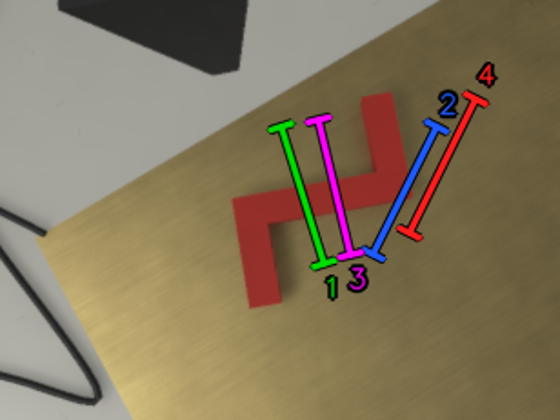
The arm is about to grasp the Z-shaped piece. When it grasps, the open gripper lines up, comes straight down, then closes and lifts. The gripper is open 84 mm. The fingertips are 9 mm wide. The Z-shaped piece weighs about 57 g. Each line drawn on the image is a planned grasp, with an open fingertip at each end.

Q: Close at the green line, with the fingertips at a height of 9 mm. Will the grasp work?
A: Yes
